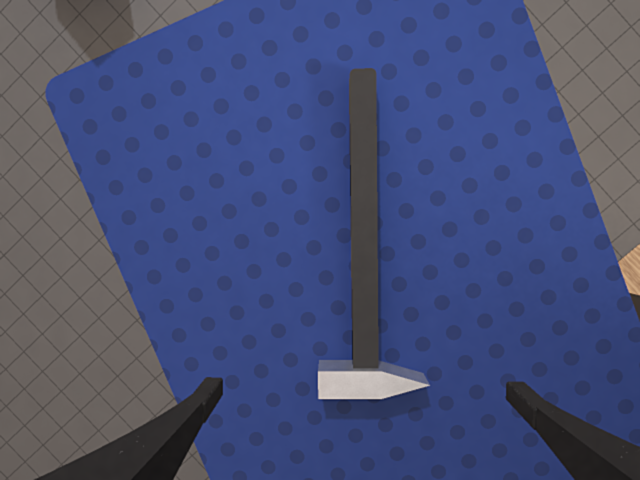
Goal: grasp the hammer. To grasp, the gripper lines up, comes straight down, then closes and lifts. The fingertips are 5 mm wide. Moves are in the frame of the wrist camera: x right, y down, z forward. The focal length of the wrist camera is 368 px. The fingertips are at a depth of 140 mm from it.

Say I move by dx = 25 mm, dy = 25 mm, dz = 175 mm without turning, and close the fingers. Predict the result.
It's held firmly, and lifts cleanly.

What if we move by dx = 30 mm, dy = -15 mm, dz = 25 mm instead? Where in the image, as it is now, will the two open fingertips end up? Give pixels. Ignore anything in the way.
(303, 331) and (544, 333)
